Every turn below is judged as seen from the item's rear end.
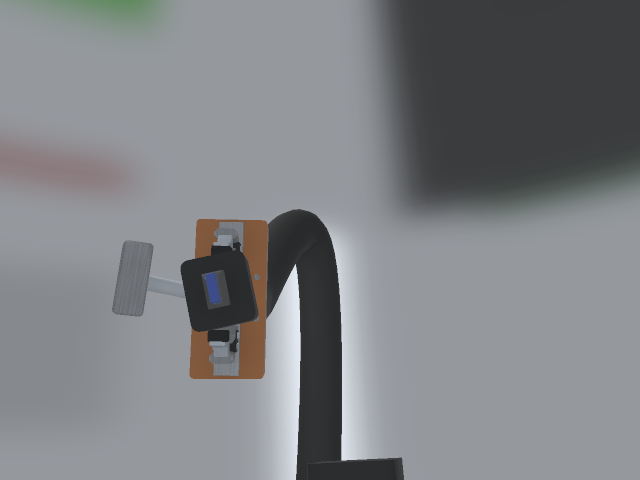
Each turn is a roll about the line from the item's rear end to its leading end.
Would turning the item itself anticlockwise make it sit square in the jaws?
Yes
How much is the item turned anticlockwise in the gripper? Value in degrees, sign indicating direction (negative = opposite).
-13
